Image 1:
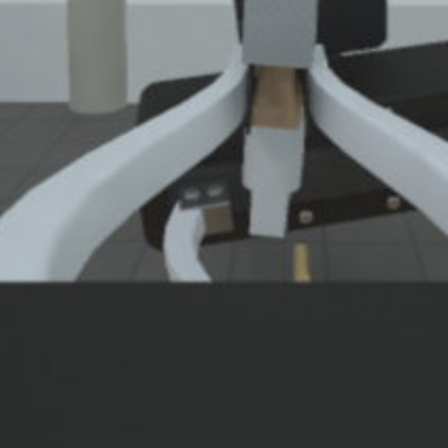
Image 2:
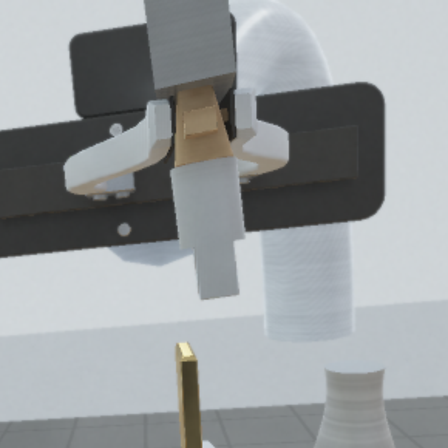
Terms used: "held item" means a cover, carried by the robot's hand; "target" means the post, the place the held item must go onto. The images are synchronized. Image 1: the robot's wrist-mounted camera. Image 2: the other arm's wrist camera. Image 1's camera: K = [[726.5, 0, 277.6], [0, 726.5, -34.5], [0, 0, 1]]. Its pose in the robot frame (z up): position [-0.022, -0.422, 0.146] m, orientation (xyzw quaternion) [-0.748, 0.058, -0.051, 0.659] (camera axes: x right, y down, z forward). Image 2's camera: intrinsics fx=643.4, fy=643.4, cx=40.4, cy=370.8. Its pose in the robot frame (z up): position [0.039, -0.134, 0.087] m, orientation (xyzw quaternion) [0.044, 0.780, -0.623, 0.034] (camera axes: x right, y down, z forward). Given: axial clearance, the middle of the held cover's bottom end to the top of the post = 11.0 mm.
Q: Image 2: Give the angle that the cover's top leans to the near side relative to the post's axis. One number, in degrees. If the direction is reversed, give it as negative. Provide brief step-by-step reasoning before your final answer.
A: Lower end at [217, 294]
50 mm back along its center line: [187, 40]
If it were straight, that would be at [204, 32]
The difference has a component of 3.4 px to the far side
At about 1.3 px/mm, that's 3.4 / 1.3 = 2.6 mm
Its top leans asin(2.6 / 50) = 3° that way, so its lower end points to the near side
So: -3
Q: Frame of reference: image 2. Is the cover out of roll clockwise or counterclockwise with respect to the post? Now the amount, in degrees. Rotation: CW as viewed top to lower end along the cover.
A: 5° clockwise
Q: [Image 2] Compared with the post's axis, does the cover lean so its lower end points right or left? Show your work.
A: Lower end at [217, 294]
50 mm back along its center line: [187, 40]
If it were straight, that would be at [204, 32]
The difference has a component of 17.9 px left
At about 5.41 px/mm, that's 17.9 / 5.41 = 3.3 mm
Its top leans asin(3.3 / 50) = 4° that way, so its lower end points right
So: Right
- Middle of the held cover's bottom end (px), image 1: [270, 213]
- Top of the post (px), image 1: [301, 259]
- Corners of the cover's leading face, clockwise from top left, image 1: [258, 191], [289, 194], [283, 238], [249, 234]
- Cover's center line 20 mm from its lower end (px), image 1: [276, 131]
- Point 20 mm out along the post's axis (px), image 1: [302, 176]
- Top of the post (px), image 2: [185, 349]
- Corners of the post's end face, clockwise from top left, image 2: [176, 342], [188, 341], [195, 355], [181, 356]
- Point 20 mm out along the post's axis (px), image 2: [179, 254]
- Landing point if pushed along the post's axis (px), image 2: [219, 346]
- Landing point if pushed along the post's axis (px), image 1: [270, 259]
